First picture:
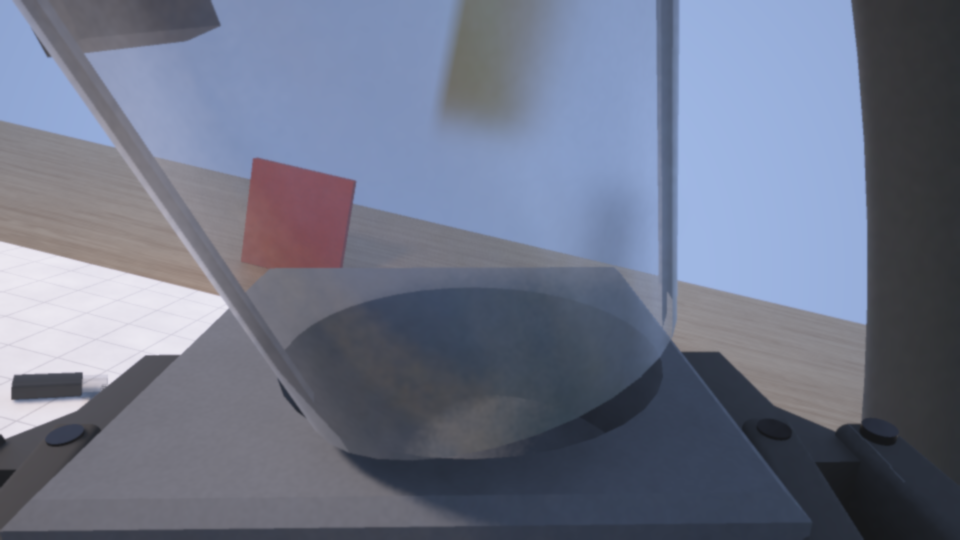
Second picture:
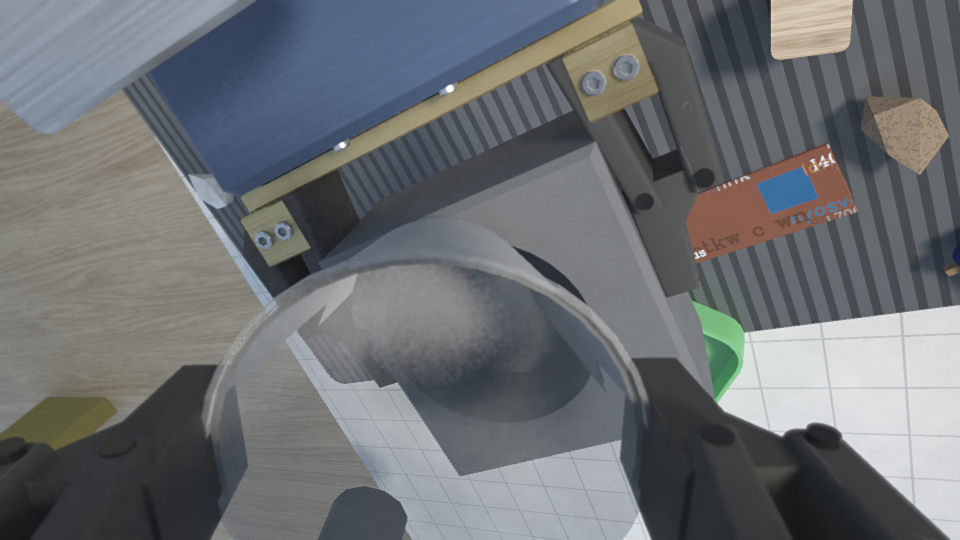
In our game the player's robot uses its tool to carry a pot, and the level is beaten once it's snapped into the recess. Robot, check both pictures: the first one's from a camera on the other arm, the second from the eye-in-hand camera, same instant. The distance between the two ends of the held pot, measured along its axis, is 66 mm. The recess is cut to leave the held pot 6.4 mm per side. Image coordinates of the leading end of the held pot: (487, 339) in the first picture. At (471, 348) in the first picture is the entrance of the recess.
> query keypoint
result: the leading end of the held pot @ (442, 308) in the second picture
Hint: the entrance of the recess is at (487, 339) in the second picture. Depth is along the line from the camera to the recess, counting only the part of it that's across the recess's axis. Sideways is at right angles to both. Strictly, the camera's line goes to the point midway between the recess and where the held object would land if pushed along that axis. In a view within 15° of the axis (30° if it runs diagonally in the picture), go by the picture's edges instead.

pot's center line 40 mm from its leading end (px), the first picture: (395, 43)
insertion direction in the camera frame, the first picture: [0.00, 0.95, 0.30]
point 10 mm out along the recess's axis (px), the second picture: (480, 359)
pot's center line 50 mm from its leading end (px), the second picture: (434, 412)
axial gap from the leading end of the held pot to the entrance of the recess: 10 mm
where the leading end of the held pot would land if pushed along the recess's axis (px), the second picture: (451, 290)
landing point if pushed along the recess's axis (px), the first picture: (486, 402)
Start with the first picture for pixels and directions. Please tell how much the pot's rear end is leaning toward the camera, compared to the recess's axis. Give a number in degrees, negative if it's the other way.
0.9
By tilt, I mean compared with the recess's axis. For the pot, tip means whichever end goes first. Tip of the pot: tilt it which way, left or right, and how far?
16.1° to the left
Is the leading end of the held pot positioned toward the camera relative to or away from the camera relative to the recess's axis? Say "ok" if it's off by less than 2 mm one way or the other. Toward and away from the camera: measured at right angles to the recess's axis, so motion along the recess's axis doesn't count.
toward
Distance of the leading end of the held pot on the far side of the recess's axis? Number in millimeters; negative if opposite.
-18
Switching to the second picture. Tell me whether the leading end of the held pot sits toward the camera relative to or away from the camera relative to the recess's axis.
toward
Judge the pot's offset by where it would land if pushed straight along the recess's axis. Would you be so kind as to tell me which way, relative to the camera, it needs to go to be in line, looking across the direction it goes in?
Away from the camera
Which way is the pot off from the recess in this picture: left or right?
left
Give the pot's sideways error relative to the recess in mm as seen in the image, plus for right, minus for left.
-15 mm
